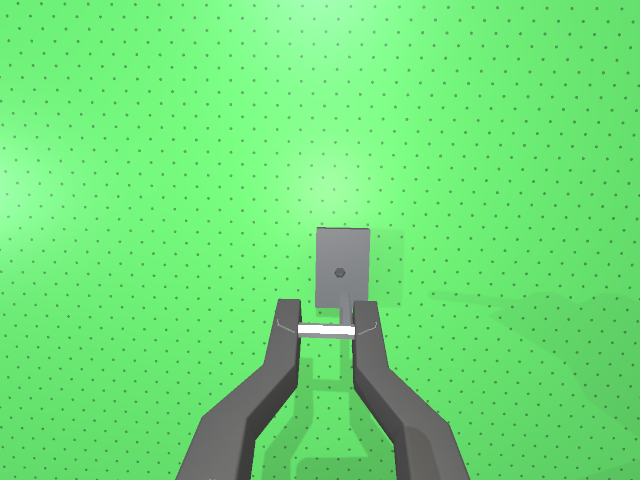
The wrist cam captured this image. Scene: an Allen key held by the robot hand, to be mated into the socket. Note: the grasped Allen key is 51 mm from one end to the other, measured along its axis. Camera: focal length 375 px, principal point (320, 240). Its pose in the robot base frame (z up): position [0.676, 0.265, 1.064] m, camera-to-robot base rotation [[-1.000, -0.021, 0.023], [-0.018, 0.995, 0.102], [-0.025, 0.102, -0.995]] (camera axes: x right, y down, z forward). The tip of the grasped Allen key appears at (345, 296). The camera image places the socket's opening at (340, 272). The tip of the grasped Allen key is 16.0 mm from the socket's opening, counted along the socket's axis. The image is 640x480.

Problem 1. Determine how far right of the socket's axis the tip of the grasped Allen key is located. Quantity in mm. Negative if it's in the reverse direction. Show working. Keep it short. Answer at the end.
Leading end at (345, 296), socket at (340, 272)
Gap along the axis ≈ 16.0 mm
Pushed straight in, it lands at (343, 289)
Its miss has a component of 3.8 px right
Scale that way ≈ 1.92 px/mm
Offset = 3.8 / 1.92 = 2.0 mm
=> 2.0
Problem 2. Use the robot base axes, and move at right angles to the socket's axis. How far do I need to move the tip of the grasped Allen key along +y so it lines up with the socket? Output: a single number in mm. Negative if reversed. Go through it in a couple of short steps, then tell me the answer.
Move right ≈ -2.0 mm, along [-1.00, -0.02, 0.00]
Move down in the image ≈ -8.6 mm, along [-0.02, 1.00, 0.00]
y: -2.0 × -0.02 + -8.6 × 1.0 = -8.6 mm
=> -8.6
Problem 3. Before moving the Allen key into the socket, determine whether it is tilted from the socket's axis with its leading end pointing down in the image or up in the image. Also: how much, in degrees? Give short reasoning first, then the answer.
Leading end at (345, 296)
50 mm back along its center line: (347, 333)
If it were straight, that would be at (350, 333)
The difference has a component of 0.0 px up in the image
At about 2.79 px/mm, that's 0.0 / 2.79 = 0.0 mm
Its back end leans asin(0.0 / 50) = 0° that way
=> 0°
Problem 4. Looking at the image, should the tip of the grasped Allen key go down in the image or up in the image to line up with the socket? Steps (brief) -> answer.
Leading end at (345, 296), socket at (340, 272)
Gap along the axis ≈ 16.0 mm
Pushed straight in, it lands at (343, 289)
Its miss has a component of 16.1 px down in the image
Scale that way ≈ 1.89 px/mm
Offset = 16.1 / 1.89 = 8.5 mm
=> Up
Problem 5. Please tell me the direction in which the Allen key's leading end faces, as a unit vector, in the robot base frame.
[-0.03, 0.00, -1.00]
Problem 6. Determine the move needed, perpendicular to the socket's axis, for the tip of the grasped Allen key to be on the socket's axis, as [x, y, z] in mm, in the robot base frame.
[2.1, -8.5, 0.0]
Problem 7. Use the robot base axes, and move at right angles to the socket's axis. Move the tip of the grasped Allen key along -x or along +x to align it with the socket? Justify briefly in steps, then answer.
Move right ≈ -2.0 mm, along [-1.00, -0.02, 0.00]
Move down in the image ≈ -8.6 mm, along [-0.02, 1.00, 0.00]
x: -2.0 × -1.0 + -8.6 × -0.02 = 2.2 mm
=> +x
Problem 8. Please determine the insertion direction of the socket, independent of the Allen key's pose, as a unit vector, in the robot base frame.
[0.00, 0.00, -1.00]
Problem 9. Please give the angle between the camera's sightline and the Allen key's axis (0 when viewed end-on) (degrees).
14°
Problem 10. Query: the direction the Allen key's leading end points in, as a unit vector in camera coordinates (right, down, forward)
[0.05, -0.10, 0.99]
